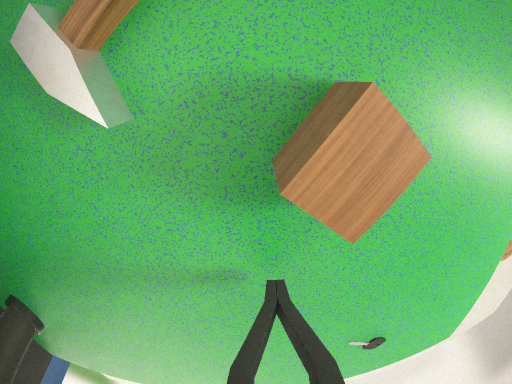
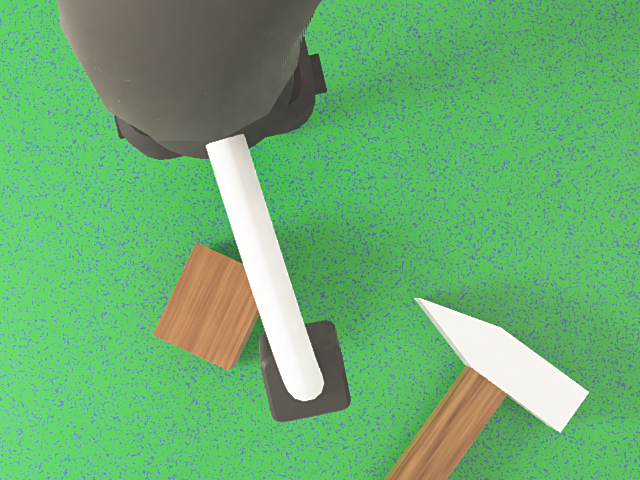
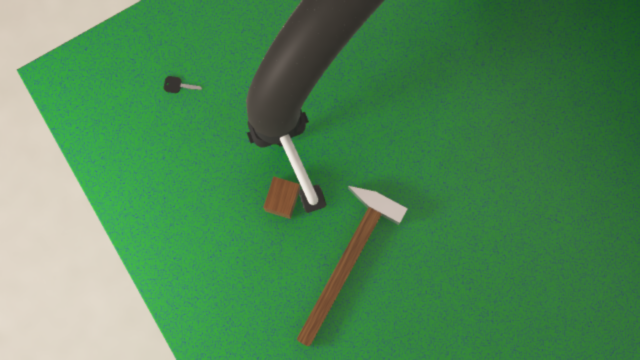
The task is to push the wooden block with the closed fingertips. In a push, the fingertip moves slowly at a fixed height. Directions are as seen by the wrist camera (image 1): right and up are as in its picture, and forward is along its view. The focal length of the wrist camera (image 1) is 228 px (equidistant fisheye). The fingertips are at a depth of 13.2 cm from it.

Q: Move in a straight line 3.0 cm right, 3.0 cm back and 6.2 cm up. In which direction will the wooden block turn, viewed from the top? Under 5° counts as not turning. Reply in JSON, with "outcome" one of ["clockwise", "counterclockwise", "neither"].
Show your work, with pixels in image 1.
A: The push goes from (275, 287) to (344, 186).
In image 1, it goes mostly up.
The center of mass is at (347, 157). Projected to the push's height, it's at (342, 153).
The push's line passes right of the center of mass.
Pushing up, right of the center of mass, turns it counterclockwise.
Answer: {"outcome": "counterclockwise"}
